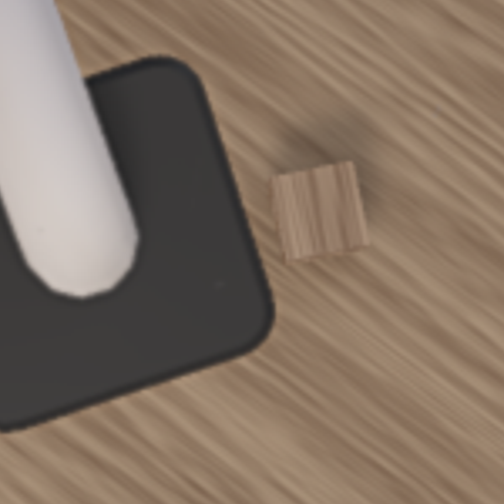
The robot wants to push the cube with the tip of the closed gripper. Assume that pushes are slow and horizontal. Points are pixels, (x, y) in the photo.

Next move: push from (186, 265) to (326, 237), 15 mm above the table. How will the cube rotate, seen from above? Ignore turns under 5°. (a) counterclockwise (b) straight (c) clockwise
a
